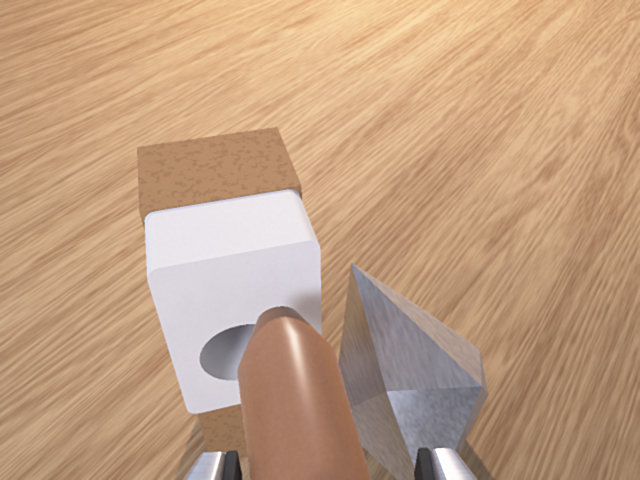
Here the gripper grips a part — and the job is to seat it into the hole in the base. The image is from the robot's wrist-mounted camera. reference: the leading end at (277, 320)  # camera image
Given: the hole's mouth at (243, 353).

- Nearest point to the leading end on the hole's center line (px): (248, 381)
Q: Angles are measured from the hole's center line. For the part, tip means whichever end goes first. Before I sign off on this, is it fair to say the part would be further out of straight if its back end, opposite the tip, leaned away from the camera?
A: Yes
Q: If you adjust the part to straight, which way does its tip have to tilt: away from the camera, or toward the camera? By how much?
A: Away from the camera, 2 degrees
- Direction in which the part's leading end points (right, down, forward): [-0.21, -0.67, 0.71]
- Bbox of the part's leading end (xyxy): [256, 306, 298, 334]
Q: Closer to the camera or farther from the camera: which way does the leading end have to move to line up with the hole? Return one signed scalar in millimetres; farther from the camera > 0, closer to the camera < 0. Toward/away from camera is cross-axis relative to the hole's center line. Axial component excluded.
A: +16.2
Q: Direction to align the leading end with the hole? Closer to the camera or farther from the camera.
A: Farther
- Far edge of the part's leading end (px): (280, 333)
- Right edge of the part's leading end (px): (299, 316)
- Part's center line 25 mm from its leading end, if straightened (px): (310, 439)
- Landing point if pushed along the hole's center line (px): (270, 293)
